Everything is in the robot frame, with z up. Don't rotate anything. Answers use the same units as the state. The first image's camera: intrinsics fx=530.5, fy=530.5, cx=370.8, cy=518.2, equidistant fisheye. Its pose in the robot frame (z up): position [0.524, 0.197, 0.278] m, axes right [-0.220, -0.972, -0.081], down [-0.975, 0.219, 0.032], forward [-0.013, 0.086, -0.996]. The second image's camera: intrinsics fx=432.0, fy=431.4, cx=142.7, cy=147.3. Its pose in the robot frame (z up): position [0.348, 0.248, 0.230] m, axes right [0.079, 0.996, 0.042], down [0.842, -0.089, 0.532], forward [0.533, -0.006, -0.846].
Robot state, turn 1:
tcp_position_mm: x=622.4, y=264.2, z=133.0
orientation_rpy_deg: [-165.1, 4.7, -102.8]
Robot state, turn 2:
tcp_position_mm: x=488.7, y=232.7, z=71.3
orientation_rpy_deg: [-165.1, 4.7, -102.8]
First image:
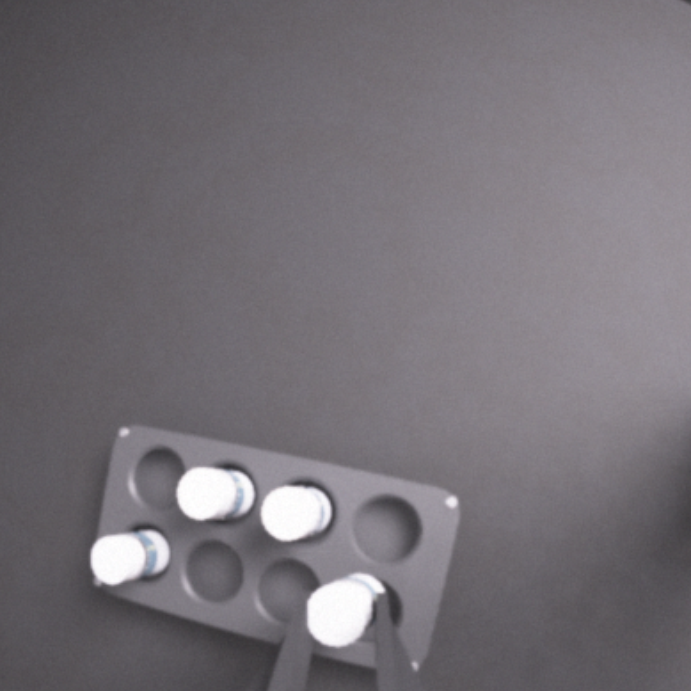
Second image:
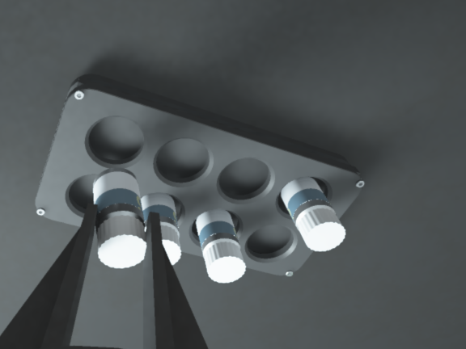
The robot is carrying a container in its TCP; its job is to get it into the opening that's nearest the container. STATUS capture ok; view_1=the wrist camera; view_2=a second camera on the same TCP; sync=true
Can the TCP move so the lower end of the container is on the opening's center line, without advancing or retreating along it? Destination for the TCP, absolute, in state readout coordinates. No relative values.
x=478.2, y=234.2, z=71.3

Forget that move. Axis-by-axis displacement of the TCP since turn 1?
x=-133.7, y=-31.5, z=-61.7

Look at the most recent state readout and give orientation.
[-165.1, 4.7, -102.8]

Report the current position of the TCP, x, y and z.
x=488.7, y=232.7, z=71.3
